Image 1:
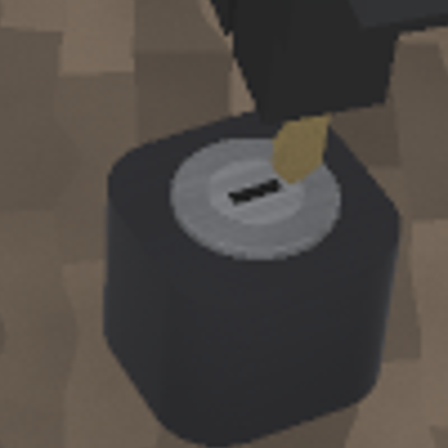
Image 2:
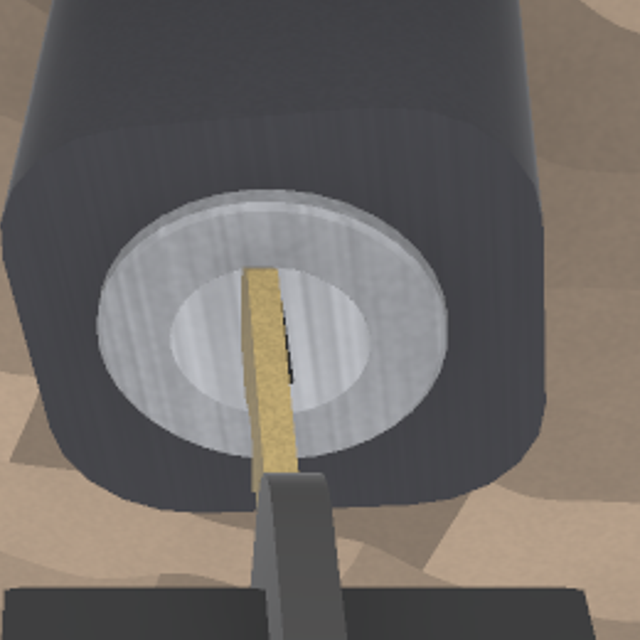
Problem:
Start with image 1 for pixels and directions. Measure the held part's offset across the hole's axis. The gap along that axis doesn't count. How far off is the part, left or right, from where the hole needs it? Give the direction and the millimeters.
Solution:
4.7 mm right
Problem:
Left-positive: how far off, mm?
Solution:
-4.7 mm
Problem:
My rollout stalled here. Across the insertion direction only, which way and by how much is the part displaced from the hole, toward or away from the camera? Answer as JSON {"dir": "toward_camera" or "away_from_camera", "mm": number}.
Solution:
{"dir": "away_from_camera", "mm": 3.2}
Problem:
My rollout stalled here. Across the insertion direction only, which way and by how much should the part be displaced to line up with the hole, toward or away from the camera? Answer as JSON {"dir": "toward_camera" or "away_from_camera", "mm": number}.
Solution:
{"dir": "toward_camera", "mm": 3.2}
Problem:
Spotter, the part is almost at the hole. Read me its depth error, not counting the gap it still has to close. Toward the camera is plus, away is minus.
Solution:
-3.2 mm
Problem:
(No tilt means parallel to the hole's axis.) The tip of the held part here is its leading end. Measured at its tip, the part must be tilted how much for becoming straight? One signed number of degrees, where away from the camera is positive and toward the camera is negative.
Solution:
-6°
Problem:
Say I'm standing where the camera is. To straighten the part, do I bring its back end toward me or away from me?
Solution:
Away
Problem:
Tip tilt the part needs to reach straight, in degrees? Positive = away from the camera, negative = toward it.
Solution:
-6°
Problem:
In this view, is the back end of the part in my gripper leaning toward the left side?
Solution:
No
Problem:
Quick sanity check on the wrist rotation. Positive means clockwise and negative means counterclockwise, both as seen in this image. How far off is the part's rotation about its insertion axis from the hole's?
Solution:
10°
